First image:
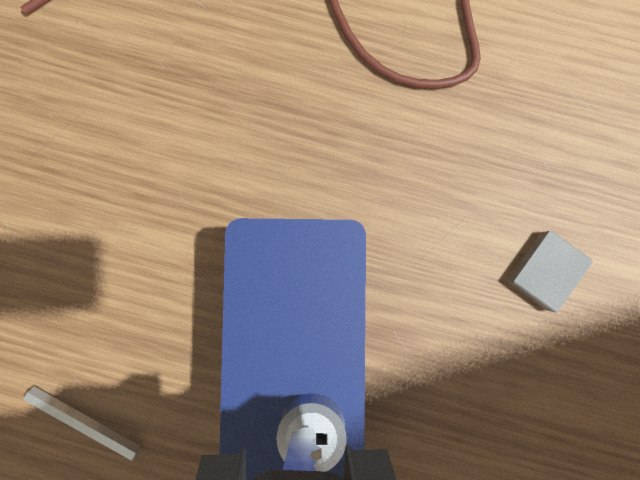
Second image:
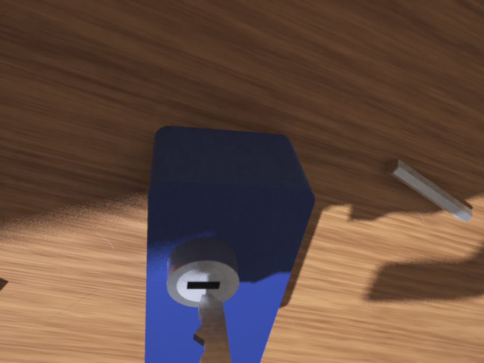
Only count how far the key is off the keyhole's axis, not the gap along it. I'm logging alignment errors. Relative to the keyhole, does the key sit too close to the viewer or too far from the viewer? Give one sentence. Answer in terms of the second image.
It sits too far from the viewer.
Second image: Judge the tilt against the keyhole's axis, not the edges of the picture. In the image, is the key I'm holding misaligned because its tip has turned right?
No
